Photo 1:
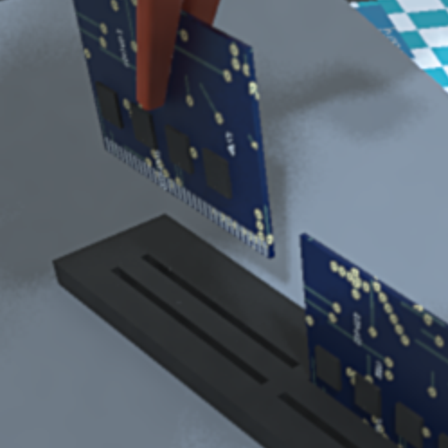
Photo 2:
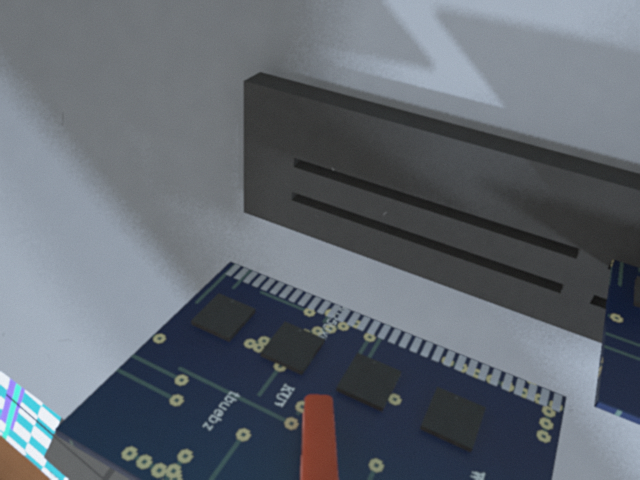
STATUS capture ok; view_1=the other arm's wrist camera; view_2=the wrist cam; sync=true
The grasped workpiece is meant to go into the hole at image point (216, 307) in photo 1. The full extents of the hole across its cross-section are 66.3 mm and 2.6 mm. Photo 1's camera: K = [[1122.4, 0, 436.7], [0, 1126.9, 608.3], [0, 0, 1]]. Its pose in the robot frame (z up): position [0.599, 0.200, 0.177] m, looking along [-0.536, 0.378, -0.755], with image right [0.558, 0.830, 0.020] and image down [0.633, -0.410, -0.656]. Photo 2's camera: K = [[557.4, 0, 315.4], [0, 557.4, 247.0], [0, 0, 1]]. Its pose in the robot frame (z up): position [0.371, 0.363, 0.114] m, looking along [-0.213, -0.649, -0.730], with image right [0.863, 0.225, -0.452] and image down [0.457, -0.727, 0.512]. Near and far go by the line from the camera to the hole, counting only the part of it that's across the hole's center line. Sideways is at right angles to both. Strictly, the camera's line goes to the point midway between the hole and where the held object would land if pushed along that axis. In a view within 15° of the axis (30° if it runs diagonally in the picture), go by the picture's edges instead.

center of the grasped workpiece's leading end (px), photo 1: [185, 200]
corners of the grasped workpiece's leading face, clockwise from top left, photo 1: [108, 152], [113, 149], [272, 255], [266, 257]
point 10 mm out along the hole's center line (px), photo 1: [211, 273]
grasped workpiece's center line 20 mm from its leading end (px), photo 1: [171, 115]
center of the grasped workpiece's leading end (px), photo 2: [381, 324]
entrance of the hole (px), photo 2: [424, 204]
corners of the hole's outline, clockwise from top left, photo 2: [295, 158], [579, 248], [575, 258], [294, 167]
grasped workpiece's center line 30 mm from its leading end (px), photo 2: [304, 453]
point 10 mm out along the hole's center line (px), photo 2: [409, 226]
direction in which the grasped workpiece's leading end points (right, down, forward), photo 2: [0.45, -0.52, 0.72]
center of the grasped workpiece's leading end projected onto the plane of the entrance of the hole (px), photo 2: [435, 233]
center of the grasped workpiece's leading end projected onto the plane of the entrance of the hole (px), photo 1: [205, 324]
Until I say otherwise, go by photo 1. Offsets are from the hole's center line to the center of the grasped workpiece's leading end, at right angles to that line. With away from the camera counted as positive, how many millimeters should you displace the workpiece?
6.7 mm
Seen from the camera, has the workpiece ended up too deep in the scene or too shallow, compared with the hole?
Too shallow
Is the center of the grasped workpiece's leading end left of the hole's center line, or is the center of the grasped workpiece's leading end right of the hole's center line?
left
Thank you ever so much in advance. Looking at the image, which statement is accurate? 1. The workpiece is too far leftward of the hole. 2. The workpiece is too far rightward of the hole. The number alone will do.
1
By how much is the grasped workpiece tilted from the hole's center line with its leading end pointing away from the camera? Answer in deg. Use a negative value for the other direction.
0.3
